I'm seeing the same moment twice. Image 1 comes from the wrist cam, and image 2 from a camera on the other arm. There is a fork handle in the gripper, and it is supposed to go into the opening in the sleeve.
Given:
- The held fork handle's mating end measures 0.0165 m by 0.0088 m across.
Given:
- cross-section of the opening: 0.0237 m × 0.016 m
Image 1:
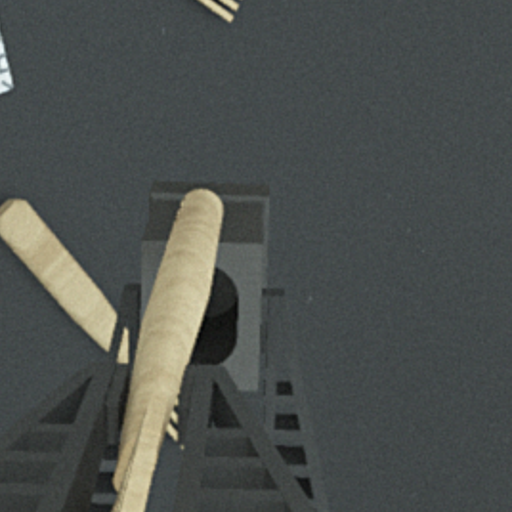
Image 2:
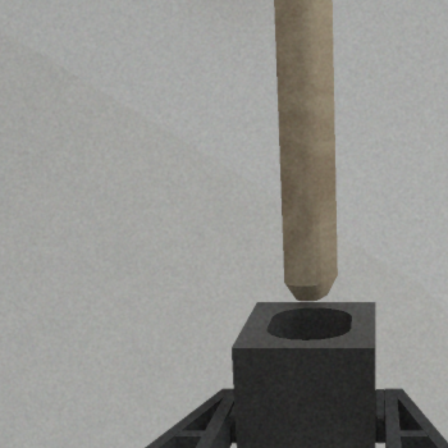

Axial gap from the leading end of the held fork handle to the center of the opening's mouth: 0.3 mm
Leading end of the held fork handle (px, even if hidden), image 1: [196, 223]
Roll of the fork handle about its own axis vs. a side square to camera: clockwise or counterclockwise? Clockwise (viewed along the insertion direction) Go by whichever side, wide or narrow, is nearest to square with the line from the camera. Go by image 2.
Clockwise
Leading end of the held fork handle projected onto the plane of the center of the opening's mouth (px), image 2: [312, 297]
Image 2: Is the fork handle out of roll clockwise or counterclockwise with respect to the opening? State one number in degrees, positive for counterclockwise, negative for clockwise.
-17
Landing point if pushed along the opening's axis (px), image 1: [196, 223]
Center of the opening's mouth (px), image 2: [310, 322]
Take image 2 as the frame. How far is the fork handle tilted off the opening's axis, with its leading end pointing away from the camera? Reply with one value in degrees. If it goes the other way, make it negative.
-1
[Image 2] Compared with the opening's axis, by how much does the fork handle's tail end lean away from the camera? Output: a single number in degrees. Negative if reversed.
1
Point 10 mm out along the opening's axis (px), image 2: [309, 272]
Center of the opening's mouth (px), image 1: [200, 317]
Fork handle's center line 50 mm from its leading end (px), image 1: [179, 291]
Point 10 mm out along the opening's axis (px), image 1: [198, 333]
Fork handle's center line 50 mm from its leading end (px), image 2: [305, 55]
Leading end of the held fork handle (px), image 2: [312, 296]
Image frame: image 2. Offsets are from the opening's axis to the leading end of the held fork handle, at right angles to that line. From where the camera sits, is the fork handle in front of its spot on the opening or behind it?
behind
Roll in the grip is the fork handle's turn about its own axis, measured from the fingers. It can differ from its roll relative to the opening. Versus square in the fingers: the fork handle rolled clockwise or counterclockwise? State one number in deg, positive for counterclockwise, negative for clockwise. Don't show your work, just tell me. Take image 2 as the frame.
-17
